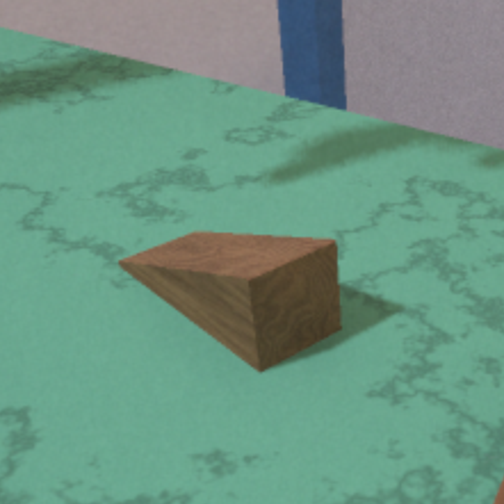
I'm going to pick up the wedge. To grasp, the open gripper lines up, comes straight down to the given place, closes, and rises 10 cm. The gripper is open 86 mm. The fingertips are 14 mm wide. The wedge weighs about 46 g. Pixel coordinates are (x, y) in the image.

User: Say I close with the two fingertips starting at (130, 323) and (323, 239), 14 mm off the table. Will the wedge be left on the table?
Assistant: No.
